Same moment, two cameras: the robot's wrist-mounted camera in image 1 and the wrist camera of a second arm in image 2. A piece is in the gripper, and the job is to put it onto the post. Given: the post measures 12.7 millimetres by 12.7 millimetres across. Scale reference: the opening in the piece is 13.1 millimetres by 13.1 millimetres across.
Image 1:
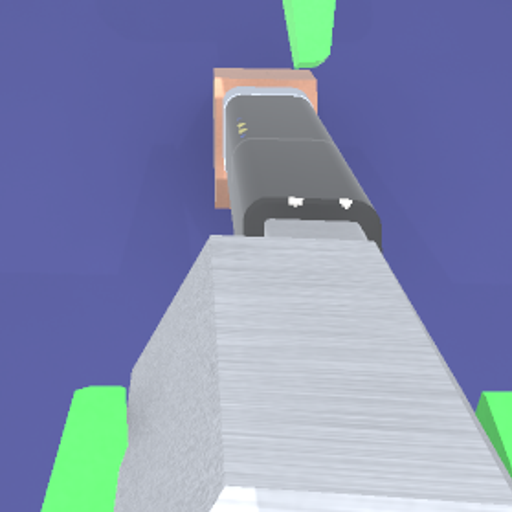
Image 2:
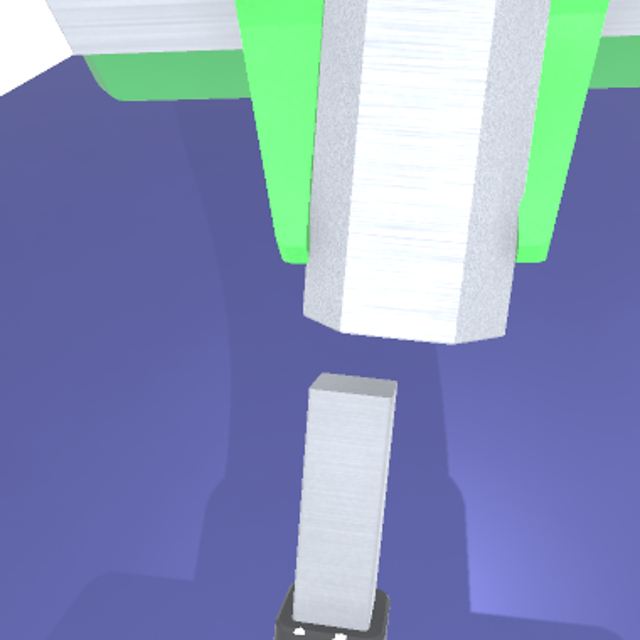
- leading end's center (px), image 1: [293, 378]
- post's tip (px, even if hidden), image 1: [351, 383]
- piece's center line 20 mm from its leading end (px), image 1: [315, 480]
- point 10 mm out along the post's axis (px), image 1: [365, 426]
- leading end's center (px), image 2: [402, 326]
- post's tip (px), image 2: [355, 384]
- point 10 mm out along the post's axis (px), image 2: [360, 321]
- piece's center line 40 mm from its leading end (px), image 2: [432, 31]
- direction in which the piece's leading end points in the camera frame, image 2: [-0.09, 0.97, 0.24]
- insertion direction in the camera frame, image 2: [-0.09, 0.97, 0.24]
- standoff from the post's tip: 10.5 mm
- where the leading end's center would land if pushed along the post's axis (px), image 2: [395, 395]
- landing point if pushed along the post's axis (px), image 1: [284, 337]
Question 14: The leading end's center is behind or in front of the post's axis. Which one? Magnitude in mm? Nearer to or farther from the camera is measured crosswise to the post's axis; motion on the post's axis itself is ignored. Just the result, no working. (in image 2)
in front, 4.7 mm
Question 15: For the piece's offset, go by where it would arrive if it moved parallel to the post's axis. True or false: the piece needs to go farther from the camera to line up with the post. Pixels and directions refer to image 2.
True
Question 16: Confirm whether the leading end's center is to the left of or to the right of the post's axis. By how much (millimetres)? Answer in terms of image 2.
right, 6.3 mm
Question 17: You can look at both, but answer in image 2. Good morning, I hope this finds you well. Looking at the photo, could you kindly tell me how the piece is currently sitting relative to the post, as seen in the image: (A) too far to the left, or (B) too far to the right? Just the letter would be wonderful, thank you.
B
